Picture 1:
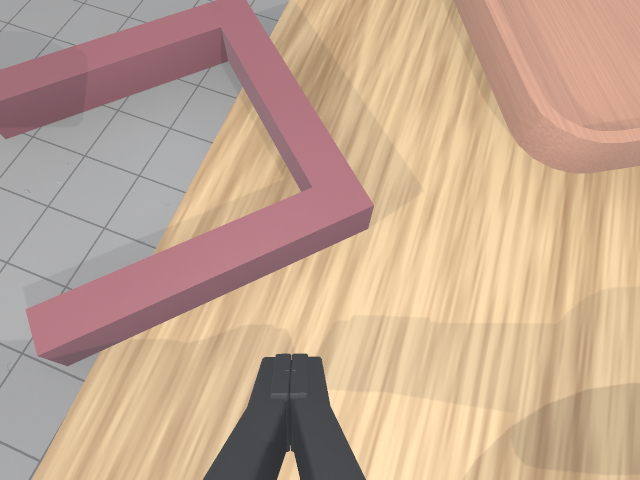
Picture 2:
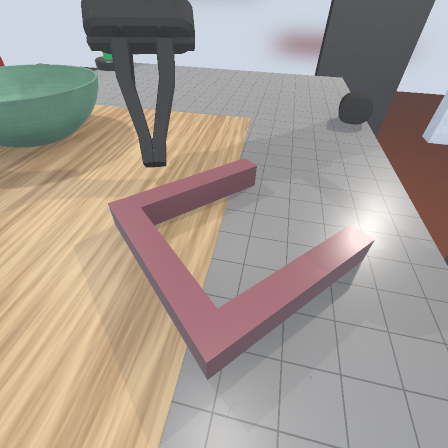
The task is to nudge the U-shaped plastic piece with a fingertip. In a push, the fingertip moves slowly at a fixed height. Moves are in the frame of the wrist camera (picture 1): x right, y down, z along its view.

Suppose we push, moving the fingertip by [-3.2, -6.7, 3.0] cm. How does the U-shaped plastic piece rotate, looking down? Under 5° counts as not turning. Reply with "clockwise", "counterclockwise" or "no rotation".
no rotation

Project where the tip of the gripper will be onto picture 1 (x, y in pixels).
[221, 197]

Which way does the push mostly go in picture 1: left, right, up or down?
up
